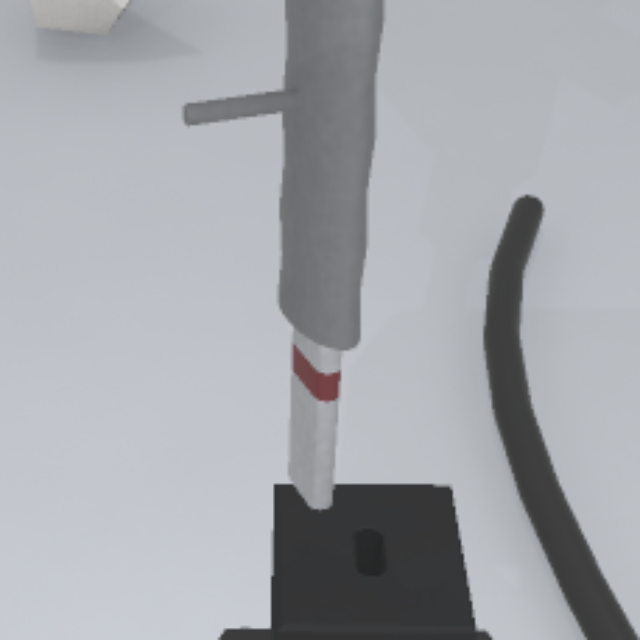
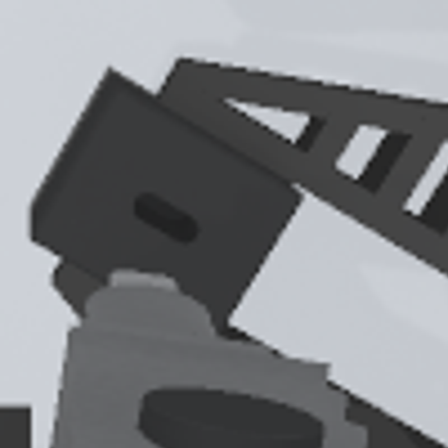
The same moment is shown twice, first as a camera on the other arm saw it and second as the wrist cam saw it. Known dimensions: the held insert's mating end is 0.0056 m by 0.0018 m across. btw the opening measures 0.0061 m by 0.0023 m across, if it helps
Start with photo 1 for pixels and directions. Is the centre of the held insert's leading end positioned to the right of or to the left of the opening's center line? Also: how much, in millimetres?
left, 5.0 mm
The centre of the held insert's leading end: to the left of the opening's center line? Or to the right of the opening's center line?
left
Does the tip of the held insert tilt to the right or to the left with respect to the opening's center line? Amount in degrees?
0°
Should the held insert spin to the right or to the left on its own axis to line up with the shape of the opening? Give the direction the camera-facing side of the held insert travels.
left
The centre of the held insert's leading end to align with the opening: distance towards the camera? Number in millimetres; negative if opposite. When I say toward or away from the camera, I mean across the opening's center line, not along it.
-0.8
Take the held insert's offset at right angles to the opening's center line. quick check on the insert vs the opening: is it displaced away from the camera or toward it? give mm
toward the camera, 0.8 mm
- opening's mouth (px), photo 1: (370, 550)
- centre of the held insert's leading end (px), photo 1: (309, 489)
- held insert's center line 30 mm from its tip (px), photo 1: (330, 54)
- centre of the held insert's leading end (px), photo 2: (142, 283)
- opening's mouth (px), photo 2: (166, 218)
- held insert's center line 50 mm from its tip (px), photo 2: (168, 420)
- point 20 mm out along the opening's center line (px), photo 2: (181, 255)
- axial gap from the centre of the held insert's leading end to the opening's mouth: 5.9 mm
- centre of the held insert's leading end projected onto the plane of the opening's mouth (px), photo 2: (139, 272)
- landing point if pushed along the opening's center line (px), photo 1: (306, 552)
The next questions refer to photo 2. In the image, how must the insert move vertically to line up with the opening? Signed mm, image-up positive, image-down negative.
+4.5 mm
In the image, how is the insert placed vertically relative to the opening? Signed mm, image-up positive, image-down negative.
-4.5 mm
